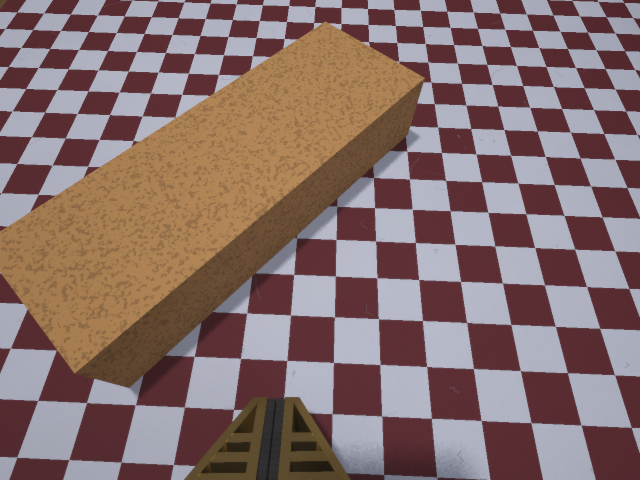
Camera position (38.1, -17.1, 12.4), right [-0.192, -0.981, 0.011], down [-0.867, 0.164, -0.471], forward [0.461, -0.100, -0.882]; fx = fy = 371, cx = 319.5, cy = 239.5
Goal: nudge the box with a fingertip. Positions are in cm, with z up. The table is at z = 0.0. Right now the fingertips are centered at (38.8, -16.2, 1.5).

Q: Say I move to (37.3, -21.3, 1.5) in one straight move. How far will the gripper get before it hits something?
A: All the way
